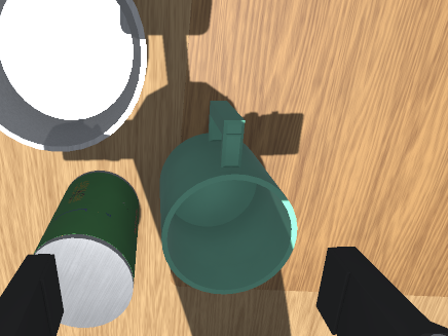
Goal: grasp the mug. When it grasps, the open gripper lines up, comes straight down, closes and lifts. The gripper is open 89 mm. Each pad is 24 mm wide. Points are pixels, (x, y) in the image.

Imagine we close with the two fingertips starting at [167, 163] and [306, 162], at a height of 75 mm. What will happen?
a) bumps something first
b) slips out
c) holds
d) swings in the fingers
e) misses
c
